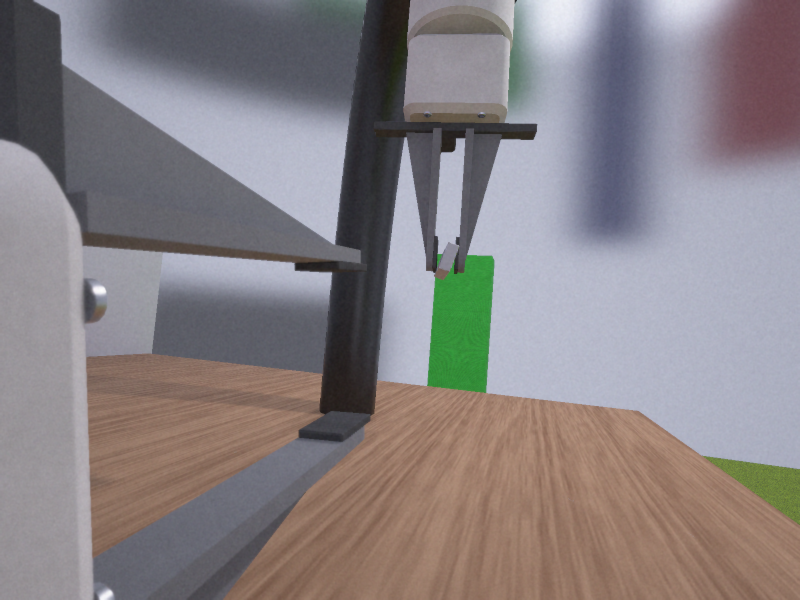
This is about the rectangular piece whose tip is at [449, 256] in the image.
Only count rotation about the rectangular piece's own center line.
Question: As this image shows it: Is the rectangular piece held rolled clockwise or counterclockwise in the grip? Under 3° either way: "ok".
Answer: clockwise
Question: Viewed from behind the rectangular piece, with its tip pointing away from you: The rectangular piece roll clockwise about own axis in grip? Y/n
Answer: no
